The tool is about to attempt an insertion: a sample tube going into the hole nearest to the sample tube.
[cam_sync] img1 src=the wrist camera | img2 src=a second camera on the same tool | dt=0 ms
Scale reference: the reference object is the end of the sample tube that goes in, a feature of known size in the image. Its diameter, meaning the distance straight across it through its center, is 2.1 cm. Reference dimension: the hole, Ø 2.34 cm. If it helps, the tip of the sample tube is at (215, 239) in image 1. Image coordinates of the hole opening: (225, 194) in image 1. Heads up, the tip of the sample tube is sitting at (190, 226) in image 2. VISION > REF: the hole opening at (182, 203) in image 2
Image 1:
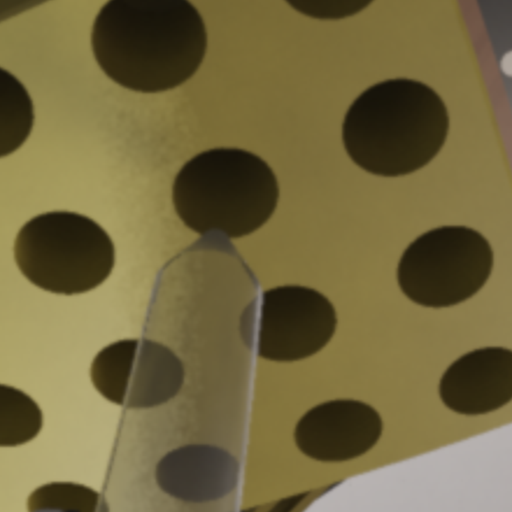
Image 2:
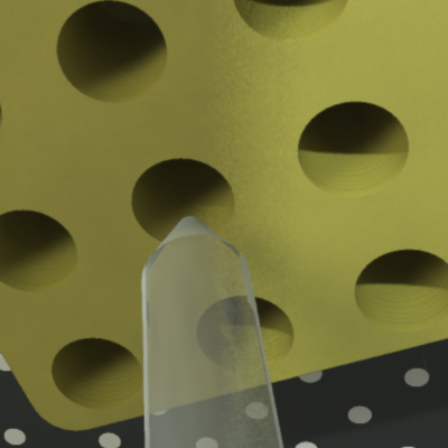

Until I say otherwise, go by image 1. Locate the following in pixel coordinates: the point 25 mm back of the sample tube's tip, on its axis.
(203, 314)
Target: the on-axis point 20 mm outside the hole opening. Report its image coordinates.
(228, 246)
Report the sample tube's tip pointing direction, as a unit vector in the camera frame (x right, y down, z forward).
[0.21, -0.45, 0.87]
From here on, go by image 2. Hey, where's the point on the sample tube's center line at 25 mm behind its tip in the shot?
(198, 299)
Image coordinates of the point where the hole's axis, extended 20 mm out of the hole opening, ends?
(176, 254)
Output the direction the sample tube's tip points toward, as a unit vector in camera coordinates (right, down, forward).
[-0.01, -0.45, 0.89]
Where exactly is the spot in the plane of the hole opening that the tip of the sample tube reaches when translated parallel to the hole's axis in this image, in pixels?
(193, 193)
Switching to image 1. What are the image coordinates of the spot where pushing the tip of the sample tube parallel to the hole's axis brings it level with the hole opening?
(214, 205)
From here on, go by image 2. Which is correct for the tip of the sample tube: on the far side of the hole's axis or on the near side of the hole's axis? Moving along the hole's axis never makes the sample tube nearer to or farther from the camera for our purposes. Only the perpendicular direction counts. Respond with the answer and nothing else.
Near side
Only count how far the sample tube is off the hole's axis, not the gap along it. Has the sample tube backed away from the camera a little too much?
No
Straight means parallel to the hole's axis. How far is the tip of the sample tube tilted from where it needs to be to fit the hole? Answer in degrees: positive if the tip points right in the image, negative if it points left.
-6°
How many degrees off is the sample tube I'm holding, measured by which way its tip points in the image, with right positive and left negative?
-6°
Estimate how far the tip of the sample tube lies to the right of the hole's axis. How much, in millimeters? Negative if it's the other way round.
2.2
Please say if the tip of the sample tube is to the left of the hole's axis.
No
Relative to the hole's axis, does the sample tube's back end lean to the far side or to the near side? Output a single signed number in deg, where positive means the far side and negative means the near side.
-1
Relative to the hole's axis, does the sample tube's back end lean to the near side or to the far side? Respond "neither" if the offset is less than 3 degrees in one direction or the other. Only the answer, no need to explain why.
neither
